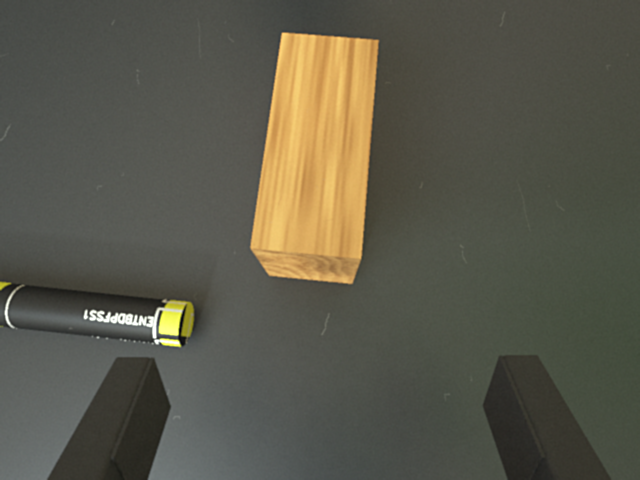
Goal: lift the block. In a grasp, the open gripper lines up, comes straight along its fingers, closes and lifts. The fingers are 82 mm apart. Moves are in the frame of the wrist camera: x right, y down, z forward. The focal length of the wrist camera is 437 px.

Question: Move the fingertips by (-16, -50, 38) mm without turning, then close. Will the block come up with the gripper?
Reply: Yes.
